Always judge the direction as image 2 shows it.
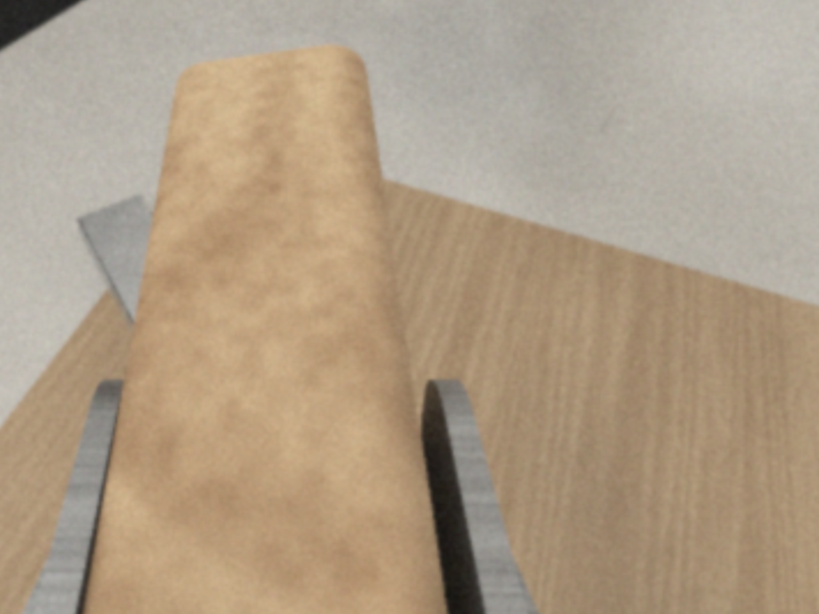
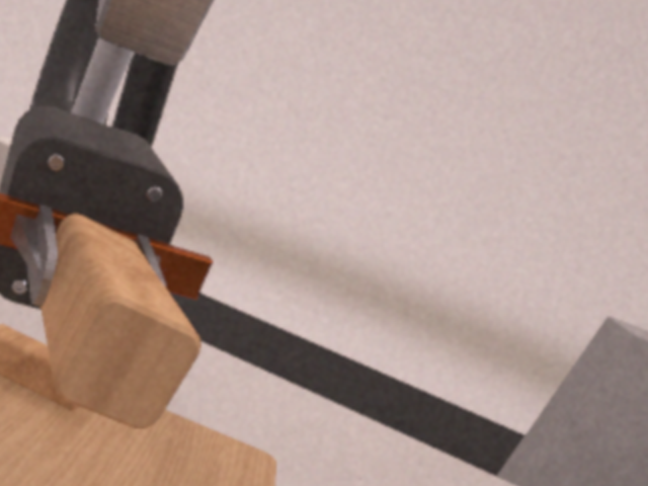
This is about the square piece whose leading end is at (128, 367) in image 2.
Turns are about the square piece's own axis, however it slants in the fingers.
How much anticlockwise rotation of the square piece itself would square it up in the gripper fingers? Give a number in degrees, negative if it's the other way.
+10

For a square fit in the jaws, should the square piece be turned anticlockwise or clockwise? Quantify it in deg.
10° anticlockwise
